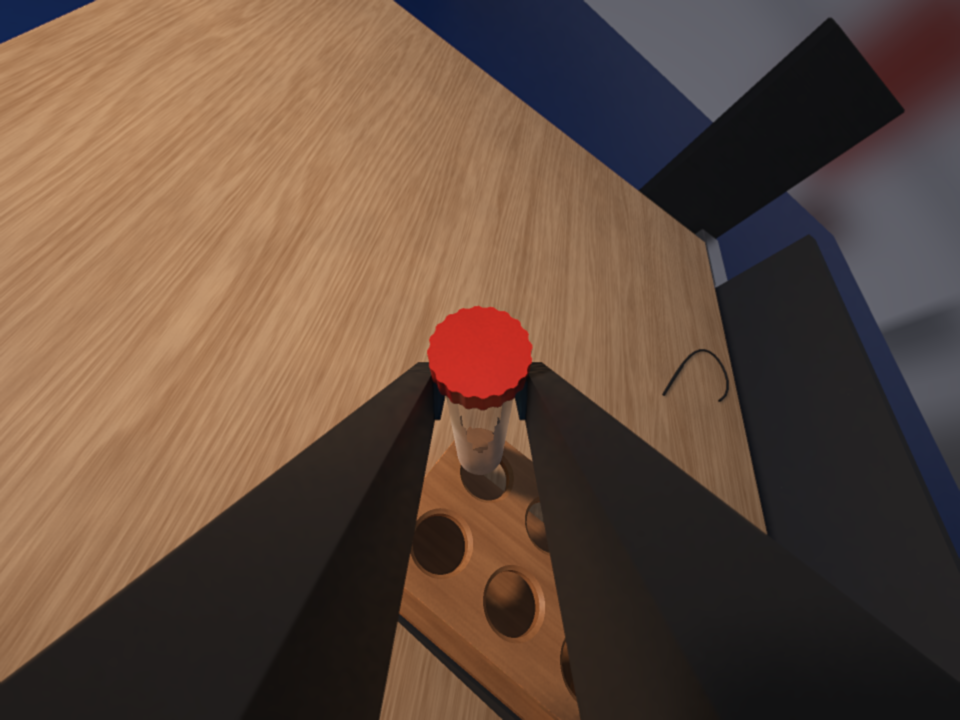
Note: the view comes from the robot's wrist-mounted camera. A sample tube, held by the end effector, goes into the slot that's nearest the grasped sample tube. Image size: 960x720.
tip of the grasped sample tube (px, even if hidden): (479, 452)
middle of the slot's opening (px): (487, 473)
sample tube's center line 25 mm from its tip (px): (479, 439)
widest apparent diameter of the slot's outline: 51 px
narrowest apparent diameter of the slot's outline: 44 px
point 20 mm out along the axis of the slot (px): (500, 460)
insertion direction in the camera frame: [-0.33, 0.56, 0.76]
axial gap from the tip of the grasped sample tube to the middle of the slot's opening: 10.5 mm
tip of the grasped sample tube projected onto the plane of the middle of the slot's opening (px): (473, 459)
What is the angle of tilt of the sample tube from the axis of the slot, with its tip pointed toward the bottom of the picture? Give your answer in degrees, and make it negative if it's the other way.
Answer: -9
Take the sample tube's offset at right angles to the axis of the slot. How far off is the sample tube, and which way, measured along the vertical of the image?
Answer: 7.1 mm toward the top
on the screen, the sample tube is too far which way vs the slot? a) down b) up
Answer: b
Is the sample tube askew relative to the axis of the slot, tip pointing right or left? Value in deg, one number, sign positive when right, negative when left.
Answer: 19
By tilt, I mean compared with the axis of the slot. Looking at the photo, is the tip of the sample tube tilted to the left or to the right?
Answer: To the right.
